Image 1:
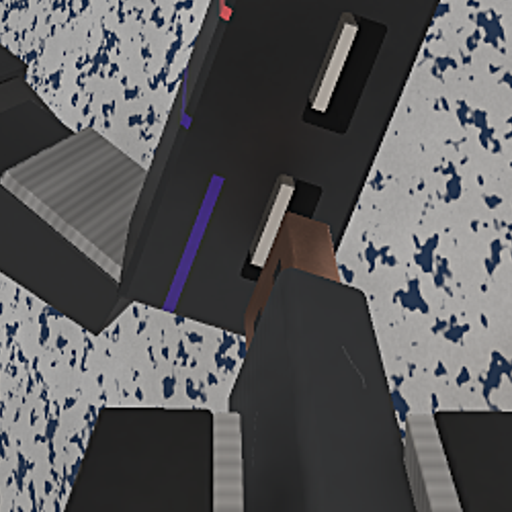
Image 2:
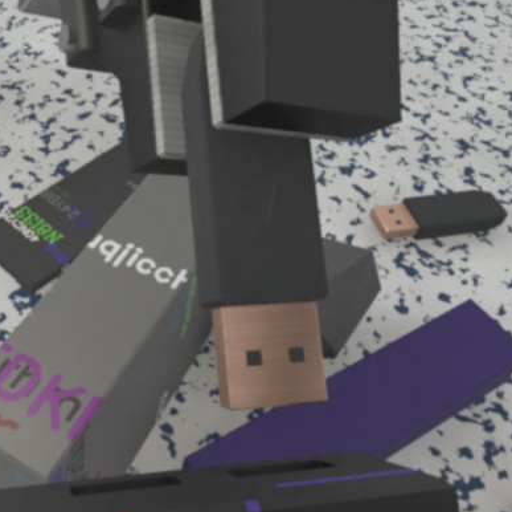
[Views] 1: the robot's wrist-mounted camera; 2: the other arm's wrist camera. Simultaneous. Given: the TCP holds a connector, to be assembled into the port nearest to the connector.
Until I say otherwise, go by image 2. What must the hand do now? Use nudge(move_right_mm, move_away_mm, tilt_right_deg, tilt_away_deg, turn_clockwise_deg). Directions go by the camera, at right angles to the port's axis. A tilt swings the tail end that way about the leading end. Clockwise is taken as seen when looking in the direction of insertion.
nudge(0.1, 0.0, 0, 0, 0)
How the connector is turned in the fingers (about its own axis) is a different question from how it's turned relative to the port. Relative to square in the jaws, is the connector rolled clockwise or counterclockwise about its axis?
Clockwise
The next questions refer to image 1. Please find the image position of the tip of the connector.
(286, 270)
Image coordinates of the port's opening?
(281, 232)
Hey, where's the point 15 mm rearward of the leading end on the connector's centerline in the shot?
(298, 369)
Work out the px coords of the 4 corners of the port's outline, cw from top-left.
(279, 173), (323, 187), (282, 290), (238, 276)
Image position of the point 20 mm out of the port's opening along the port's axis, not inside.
(296, 353)
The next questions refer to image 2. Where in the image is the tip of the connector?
(273, 404)
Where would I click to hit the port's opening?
(280, 468)
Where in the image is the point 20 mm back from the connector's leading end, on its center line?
(256, 239)
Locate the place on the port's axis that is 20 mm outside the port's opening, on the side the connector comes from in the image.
(262, 297)
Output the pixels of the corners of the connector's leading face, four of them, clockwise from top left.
(219, 407), (312, 399), (328, 401), (231, 411)
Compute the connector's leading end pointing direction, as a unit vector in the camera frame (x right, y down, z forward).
[0.07, 0.98, -0.18]
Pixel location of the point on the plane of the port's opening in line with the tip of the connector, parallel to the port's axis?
(280, 468)
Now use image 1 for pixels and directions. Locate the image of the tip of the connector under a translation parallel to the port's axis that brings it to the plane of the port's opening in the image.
(281, 232)
